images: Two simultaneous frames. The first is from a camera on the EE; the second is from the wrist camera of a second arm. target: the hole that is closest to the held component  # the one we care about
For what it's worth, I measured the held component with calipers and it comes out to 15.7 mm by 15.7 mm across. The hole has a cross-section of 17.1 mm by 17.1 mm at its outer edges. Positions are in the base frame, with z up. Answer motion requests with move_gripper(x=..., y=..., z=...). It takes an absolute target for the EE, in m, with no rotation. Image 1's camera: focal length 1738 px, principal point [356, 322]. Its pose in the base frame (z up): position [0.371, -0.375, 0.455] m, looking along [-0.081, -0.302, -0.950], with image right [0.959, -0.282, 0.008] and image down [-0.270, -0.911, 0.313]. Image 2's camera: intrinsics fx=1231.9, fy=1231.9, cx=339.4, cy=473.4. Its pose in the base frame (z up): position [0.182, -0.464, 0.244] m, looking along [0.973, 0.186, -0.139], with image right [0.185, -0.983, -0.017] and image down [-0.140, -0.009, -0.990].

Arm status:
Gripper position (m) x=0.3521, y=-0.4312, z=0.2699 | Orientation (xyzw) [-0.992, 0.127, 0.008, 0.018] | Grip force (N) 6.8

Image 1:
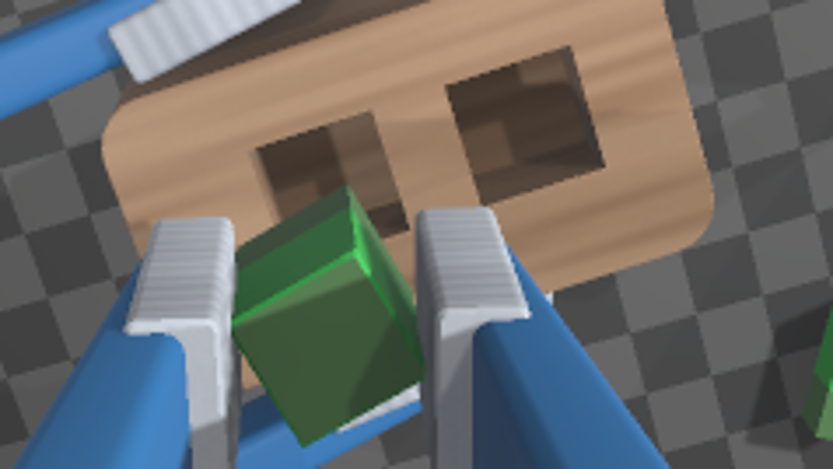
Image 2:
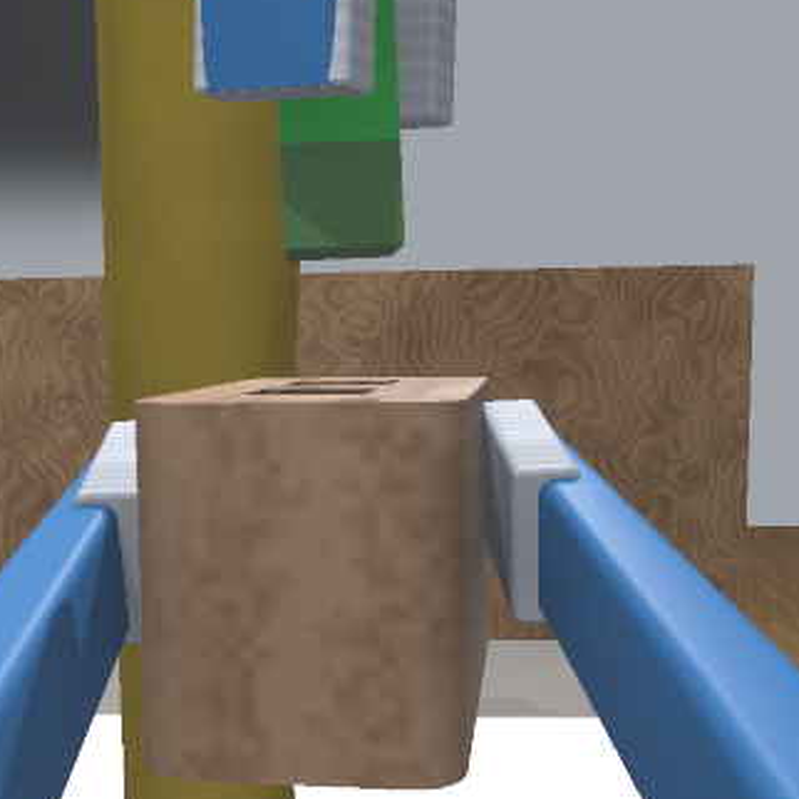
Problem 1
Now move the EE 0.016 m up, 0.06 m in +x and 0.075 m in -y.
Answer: move_gripper(x=0.4121, y=-0.5062, z=0.2859)
